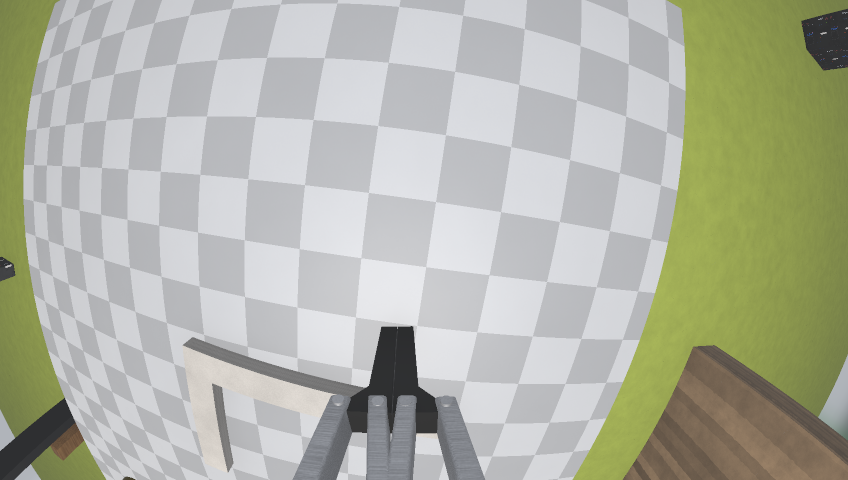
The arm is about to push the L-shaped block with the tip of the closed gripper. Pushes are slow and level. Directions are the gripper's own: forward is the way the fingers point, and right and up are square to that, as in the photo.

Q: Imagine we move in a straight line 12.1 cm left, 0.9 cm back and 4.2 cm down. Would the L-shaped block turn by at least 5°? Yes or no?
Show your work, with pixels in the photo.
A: The push goes from (397, 337) to (214, 386).
In the photo, it goes mostly left.
The center of mass is at (269, 408).
The push's line passes above the center of mass.
Pushing left, above the center of mass, turns it counterclockwise.
Answer: Yes
